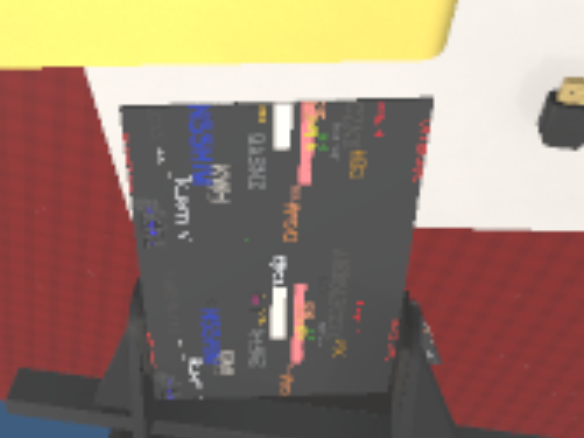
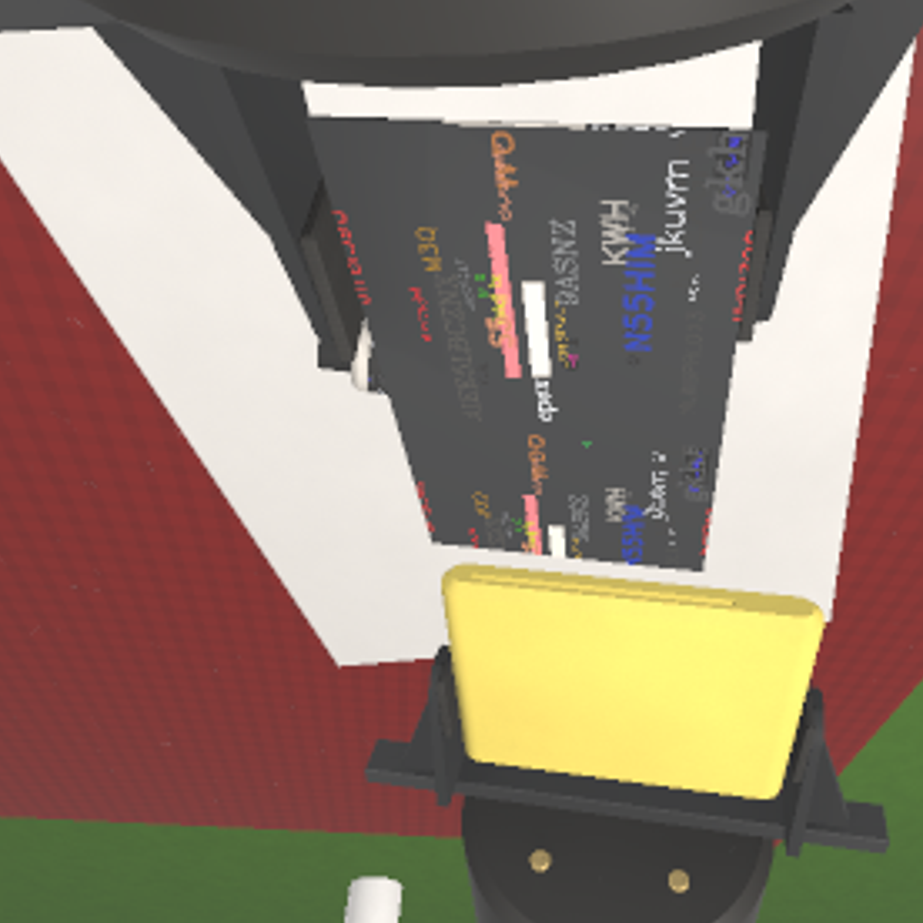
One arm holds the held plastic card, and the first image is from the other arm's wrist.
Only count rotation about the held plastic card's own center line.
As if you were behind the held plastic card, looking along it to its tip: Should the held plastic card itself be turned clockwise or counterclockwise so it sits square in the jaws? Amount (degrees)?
counterclockwise, 10°
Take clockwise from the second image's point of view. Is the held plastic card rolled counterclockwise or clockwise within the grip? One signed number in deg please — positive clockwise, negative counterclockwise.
10
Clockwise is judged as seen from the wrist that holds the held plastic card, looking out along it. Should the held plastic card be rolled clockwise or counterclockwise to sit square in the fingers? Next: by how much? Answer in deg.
counterclockwise, 10°
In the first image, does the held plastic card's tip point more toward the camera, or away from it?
toward
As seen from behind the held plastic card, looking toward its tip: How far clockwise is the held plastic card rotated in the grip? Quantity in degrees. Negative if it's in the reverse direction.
10
